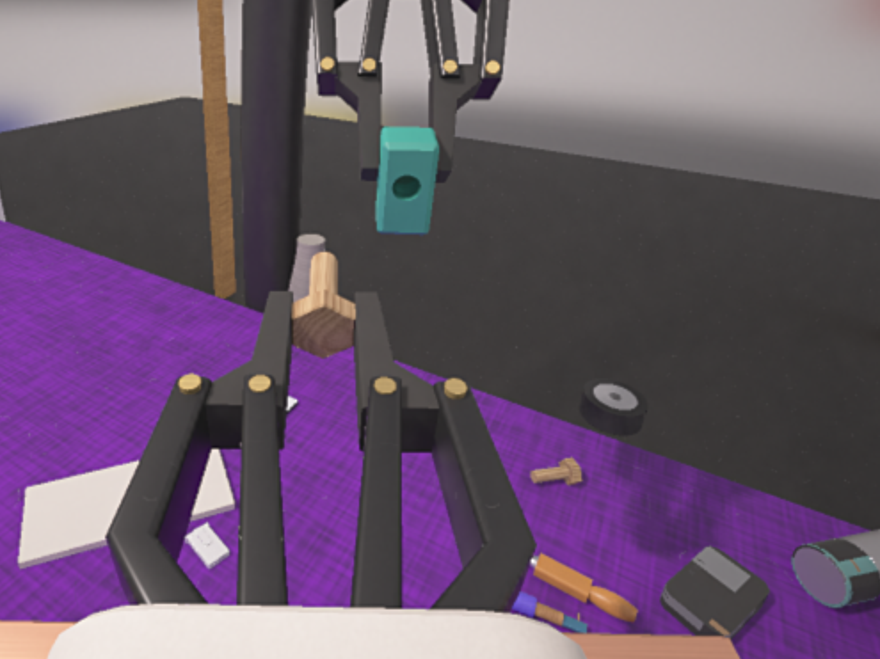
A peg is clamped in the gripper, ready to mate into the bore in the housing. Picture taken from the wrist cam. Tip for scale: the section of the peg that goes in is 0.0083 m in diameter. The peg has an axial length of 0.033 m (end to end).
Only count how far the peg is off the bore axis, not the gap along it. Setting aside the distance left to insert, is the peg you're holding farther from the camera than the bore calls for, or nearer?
Farther

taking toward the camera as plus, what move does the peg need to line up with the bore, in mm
+10.7 mm

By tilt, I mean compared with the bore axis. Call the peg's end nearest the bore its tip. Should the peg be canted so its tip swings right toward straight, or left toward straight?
Right

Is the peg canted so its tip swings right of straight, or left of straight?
Left

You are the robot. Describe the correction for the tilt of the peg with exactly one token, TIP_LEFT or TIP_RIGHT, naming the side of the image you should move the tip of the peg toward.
TIP_RIGHT

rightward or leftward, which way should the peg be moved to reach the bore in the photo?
rightward

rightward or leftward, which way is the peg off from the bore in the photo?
leftward
